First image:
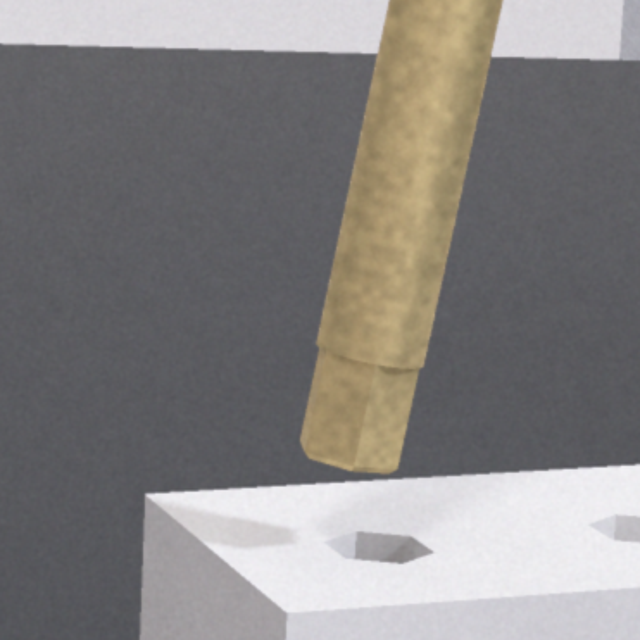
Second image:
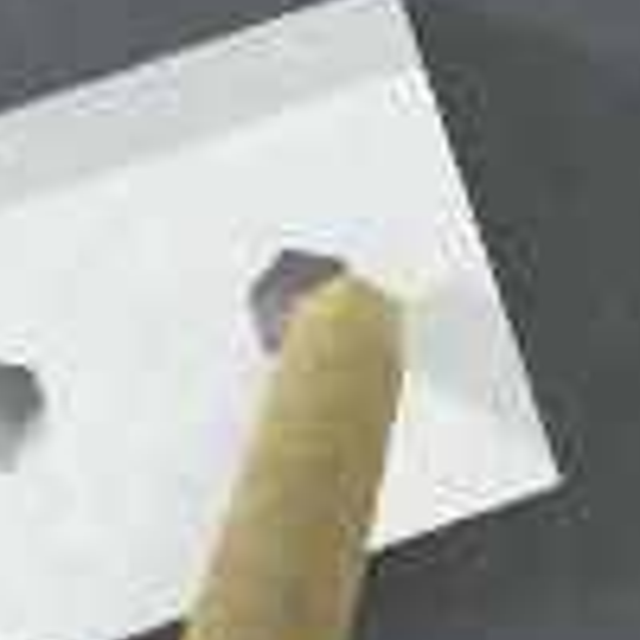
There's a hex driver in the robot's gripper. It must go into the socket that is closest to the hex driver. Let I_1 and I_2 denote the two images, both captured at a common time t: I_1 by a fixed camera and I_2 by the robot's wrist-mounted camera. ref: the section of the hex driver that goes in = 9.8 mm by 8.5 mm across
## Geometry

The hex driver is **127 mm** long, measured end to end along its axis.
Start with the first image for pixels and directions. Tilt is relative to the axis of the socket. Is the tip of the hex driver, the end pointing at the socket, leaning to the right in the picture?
No
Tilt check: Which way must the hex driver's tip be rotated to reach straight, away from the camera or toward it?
The tip must be rotated 4.2° away from the camera.
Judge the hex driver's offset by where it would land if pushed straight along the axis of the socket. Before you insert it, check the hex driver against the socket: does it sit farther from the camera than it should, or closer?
Closer
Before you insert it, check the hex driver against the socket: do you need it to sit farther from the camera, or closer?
Farther
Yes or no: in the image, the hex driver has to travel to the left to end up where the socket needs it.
No
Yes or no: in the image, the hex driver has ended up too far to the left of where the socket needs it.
Yes
